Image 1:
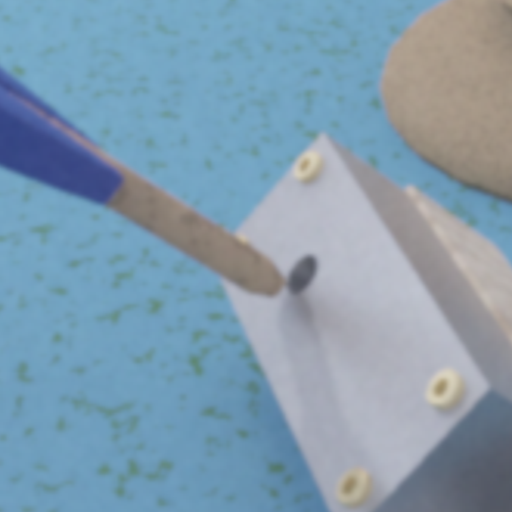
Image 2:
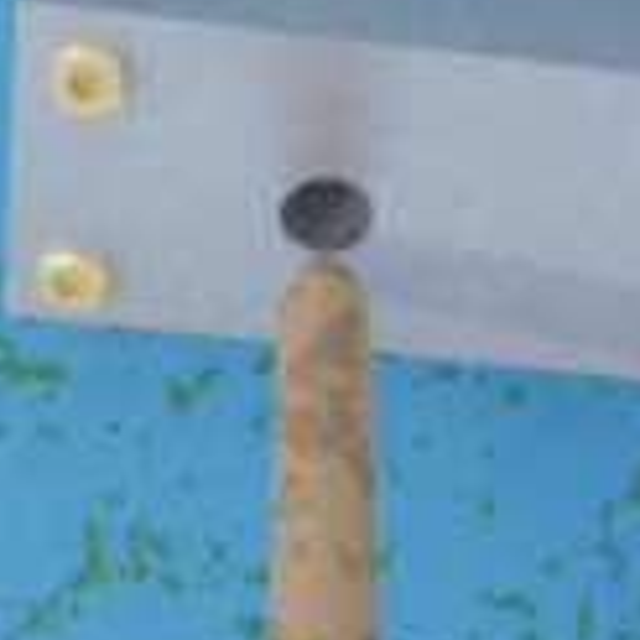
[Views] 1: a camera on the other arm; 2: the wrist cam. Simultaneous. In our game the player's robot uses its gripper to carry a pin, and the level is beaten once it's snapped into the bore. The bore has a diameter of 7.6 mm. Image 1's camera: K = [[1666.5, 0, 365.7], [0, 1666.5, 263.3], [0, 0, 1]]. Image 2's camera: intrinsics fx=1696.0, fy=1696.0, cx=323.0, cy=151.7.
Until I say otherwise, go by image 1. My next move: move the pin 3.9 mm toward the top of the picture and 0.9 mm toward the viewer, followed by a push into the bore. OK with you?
Yes. It's already straight, so go ahead.
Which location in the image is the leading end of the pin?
(276, 286)
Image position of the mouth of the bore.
(302, 274)
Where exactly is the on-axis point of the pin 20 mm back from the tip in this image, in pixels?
(186, 230)
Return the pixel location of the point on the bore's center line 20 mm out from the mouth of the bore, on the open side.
(213, 218)
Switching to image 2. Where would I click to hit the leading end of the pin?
(323, 274)
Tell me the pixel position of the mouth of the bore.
(327, 215)
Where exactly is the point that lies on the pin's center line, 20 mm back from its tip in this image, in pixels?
(323, 468)
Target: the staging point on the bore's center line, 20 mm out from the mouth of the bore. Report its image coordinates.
(327, 402)
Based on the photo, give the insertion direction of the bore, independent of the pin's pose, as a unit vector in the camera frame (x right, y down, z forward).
[0.00, -0.62, 0.79]
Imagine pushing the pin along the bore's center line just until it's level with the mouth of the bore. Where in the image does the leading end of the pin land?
(323, 254)
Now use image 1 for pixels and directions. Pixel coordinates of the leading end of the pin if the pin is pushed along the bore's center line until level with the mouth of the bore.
(287, 292)
